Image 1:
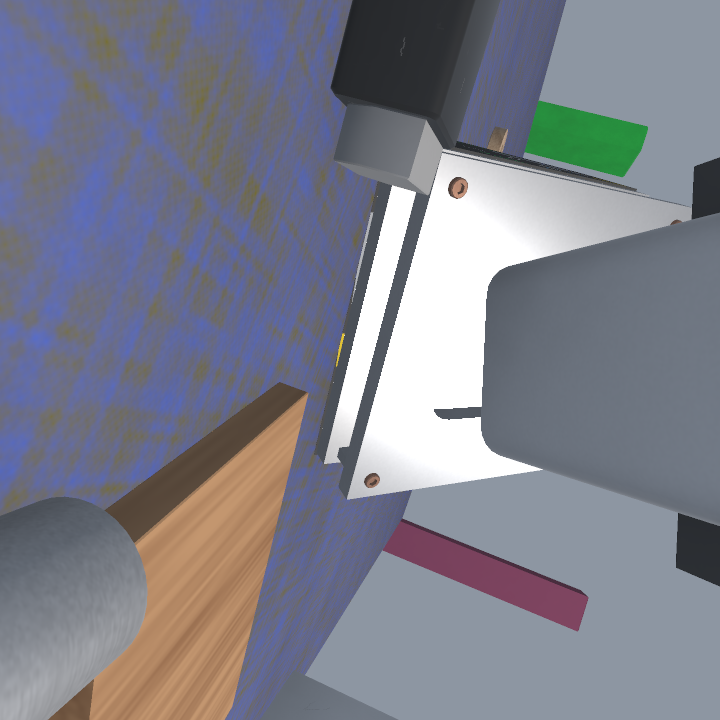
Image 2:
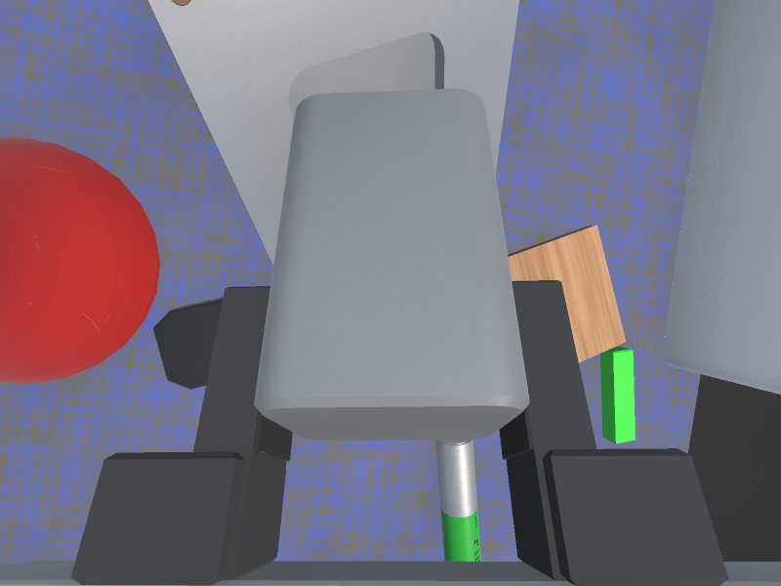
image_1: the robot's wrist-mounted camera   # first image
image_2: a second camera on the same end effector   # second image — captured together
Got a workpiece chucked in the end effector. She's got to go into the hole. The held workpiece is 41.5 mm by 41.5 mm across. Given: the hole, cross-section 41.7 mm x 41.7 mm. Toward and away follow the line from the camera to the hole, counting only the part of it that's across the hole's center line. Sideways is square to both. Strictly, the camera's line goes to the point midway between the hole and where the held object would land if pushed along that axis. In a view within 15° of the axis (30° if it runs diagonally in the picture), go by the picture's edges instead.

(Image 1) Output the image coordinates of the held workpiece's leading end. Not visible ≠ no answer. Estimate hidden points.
x=560, y=363

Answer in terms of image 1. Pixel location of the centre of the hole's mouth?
x=517, y=345

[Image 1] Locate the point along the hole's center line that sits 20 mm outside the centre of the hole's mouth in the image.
x=577, y=386

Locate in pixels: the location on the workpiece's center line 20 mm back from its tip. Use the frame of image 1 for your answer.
x=629, y=366

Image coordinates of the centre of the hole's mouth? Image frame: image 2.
x=376, y=131

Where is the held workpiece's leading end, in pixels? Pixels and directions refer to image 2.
x=392, y=160

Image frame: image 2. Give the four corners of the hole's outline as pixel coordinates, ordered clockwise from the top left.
x=280, y=75, x=445, y=25, x=442, y=170, x=321, y=217

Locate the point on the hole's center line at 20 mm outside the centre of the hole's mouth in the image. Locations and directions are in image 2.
x=411, y=170

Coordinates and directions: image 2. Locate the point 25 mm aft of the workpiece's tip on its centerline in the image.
x=392, y=245

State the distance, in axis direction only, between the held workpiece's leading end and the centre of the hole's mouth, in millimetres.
14

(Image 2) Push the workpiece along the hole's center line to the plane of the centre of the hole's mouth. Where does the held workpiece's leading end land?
x=369, y=134

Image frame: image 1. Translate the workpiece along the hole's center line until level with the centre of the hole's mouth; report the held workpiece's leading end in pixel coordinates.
x=520, y=337

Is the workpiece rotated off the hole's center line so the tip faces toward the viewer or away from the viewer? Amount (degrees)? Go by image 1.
22.1° away

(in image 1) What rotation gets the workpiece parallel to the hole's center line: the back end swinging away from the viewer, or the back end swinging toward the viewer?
away

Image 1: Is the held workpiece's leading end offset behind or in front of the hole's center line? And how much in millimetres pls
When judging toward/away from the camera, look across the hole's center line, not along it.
1 mm in front

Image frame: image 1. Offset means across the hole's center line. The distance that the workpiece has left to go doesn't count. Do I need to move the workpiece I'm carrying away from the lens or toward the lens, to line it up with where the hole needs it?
I need to move it away from the lens.

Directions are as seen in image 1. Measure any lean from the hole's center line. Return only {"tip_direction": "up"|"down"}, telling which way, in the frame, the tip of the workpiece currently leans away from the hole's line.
{"tip_direction": "down"}

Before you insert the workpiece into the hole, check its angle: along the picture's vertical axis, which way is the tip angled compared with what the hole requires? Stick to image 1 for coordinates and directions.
Down

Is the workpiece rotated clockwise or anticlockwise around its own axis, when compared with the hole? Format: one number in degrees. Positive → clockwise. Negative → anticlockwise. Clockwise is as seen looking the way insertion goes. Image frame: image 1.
+0.1

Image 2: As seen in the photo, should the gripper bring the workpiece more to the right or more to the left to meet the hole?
It should bring it more to the right.

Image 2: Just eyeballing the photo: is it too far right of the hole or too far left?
It's too far left.

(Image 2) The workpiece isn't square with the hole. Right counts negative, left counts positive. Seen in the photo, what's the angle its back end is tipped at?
29.0°
